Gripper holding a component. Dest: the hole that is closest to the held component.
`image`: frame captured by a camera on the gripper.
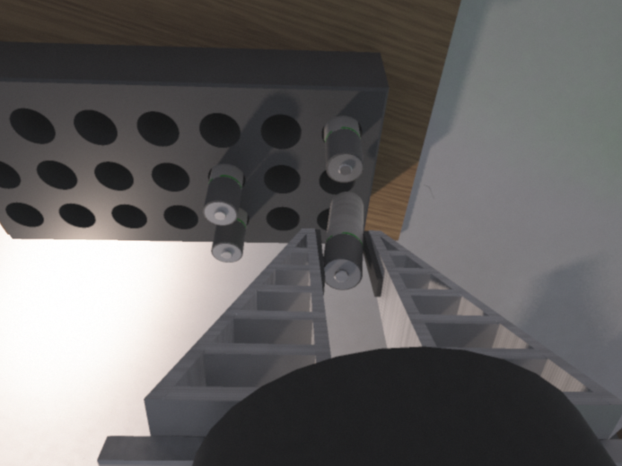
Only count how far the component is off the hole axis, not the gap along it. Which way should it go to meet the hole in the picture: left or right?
Left
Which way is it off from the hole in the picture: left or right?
Right
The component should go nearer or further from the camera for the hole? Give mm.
Nearer, 4.0 mm.
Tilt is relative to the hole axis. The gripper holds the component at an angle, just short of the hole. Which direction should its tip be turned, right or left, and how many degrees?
Left, 4.8 degrees
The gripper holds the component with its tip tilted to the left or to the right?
The tip is tilted to the right.
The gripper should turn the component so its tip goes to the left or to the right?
So the tip goes to the left.
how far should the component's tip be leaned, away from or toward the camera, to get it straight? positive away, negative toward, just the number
-15.3°
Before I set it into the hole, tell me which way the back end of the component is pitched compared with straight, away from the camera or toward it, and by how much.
Toward the camera by 15.3°
